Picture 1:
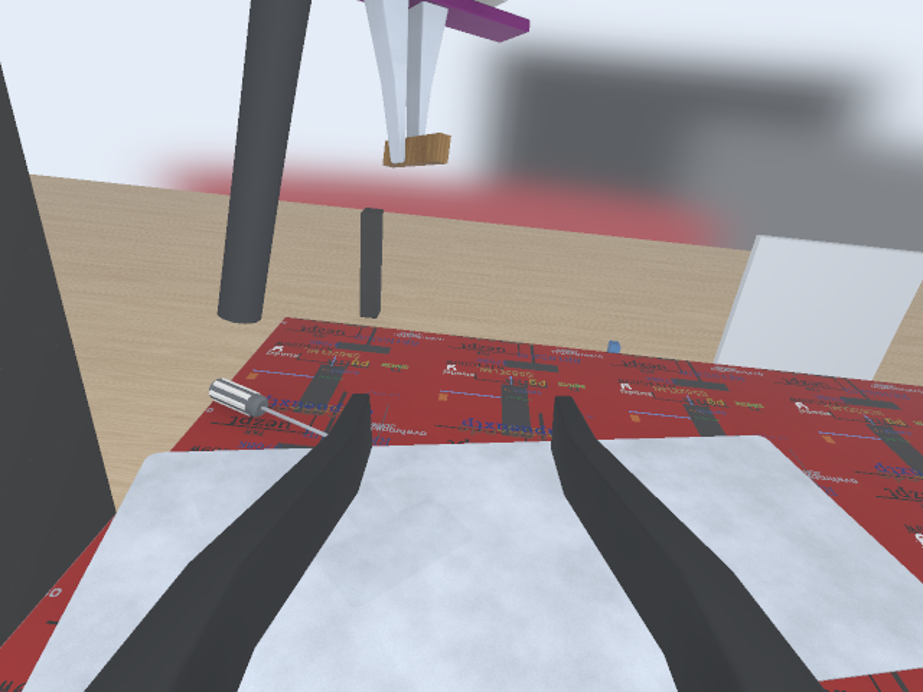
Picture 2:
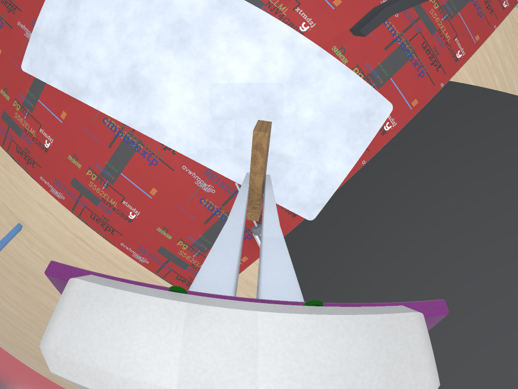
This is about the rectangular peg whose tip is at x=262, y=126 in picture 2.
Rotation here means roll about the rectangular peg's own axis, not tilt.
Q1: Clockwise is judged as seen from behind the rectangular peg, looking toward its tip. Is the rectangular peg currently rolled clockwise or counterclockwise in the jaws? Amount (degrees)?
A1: Counterclockwise, 7°

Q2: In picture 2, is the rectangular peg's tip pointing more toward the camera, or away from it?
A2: Toward

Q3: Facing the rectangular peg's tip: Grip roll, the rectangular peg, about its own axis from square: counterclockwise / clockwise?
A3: Clockwise
